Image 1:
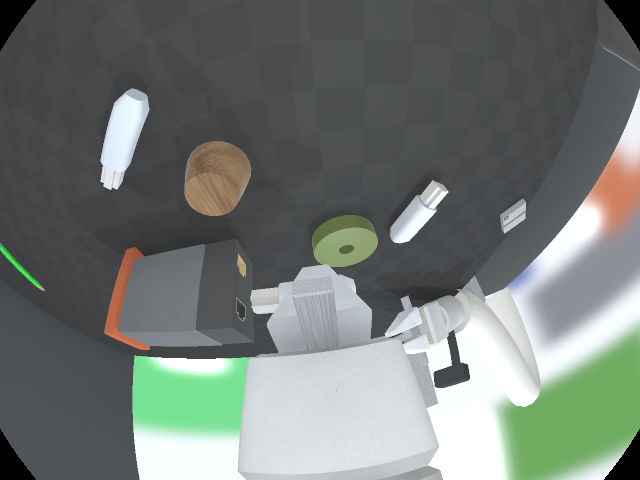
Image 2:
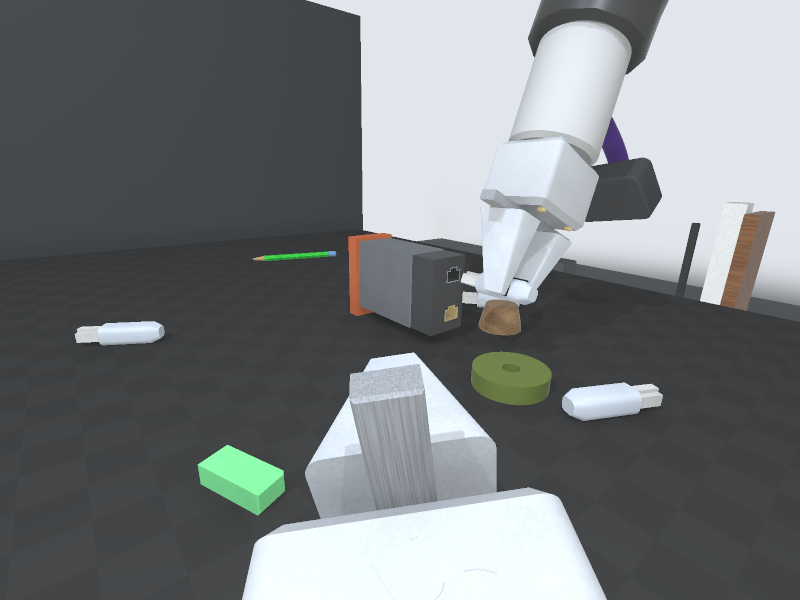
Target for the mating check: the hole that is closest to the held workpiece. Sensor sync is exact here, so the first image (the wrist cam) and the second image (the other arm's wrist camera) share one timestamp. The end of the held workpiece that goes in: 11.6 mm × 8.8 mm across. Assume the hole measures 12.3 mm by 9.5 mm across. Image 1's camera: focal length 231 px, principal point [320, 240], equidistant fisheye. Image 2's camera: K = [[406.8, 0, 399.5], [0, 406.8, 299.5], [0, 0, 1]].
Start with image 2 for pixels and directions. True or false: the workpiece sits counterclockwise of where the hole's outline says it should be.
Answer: False.
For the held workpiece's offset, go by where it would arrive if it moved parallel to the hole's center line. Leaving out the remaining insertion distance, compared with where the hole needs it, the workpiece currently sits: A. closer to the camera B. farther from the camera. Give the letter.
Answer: B
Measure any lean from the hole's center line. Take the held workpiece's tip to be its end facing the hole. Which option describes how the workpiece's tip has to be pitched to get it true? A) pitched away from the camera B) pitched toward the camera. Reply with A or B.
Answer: B
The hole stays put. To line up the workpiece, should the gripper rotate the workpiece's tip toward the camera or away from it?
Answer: Rotate the tip 1.5° toward the camera.
